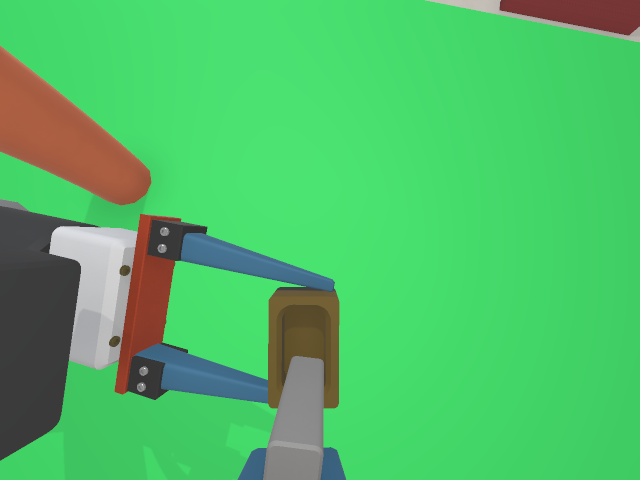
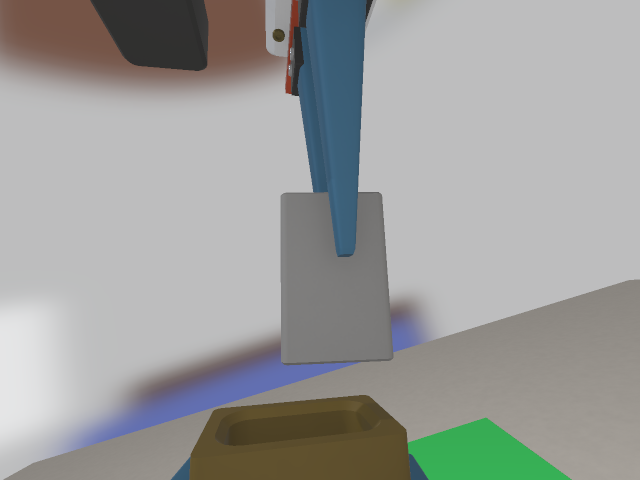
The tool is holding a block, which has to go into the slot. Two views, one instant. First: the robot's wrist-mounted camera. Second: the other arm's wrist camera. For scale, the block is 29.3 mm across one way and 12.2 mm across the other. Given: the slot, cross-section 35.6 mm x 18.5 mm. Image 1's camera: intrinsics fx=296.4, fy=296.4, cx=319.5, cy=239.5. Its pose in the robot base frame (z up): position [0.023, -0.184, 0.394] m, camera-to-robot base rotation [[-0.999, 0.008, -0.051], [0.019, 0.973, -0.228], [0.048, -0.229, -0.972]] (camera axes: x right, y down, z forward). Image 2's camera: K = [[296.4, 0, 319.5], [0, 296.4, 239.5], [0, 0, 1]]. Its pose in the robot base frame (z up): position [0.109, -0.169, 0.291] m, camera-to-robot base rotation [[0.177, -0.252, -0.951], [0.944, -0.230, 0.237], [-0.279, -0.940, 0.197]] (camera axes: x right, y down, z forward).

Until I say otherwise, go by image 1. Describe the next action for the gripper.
Twist the block 6.5° anticlockwise, as seen from its back end. Shift the block 10 mm toward the viewer. Then slide it straight in.
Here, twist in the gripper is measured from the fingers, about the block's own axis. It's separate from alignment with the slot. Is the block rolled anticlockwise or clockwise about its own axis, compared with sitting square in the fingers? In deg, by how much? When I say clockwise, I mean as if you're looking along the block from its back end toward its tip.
6.5° clockwise
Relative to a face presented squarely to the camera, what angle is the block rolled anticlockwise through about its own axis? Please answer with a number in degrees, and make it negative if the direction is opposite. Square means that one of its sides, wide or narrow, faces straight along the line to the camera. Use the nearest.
0.9
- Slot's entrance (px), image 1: [303, 352]
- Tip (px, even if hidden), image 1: [303, 396]
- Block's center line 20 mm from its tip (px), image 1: [298, 432]
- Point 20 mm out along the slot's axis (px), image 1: [301, 375]
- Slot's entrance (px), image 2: [299, 419]
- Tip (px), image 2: [336, 358]
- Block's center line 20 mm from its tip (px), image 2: [333, 284]
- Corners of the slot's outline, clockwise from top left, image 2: [231, 413], [356, 401], [378, 425], [220, 443]
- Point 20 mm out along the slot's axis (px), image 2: [297, 337]
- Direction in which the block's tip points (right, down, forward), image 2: [0.03, 0.98, -0.18]
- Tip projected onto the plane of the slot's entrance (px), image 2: [338, 414]
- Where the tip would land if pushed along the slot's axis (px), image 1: [305, 378]
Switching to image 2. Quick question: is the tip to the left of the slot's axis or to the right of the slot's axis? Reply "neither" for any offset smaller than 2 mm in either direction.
Right
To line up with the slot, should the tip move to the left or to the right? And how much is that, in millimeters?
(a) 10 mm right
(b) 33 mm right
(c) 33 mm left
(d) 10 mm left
d
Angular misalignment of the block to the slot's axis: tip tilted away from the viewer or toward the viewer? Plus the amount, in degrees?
1.5° away
